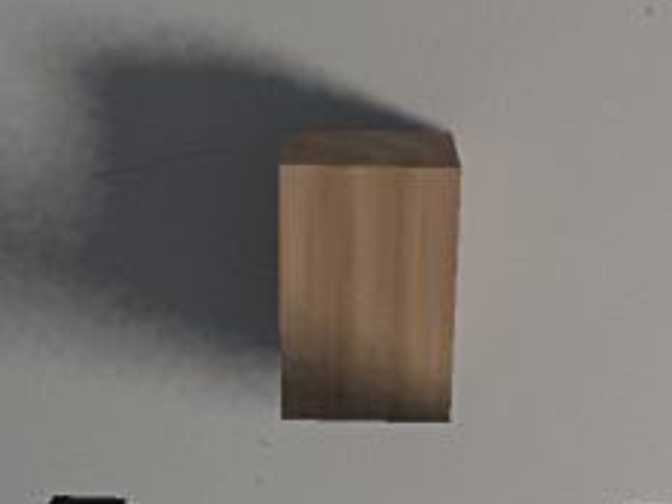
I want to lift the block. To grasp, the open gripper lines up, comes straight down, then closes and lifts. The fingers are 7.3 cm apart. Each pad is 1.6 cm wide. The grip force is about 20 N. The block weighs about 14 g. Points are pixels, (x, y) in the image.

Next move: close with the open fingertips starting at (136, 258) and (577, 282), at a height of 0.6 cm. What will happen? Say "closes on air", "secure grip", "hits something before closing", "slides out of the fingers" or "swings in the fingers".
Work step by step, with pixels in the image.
Way in: clear.
The fingers overlap it by 1.6 cm from their tips.
Width at the pads: 2.6 cm
Once gripped, the pads press on it head-on.
Weight: about 14 g
Center of mass: (368, 272), 0.2 cm horizontally from the middle of where it's gripped
The pads can hold that.
Answer: secure grip
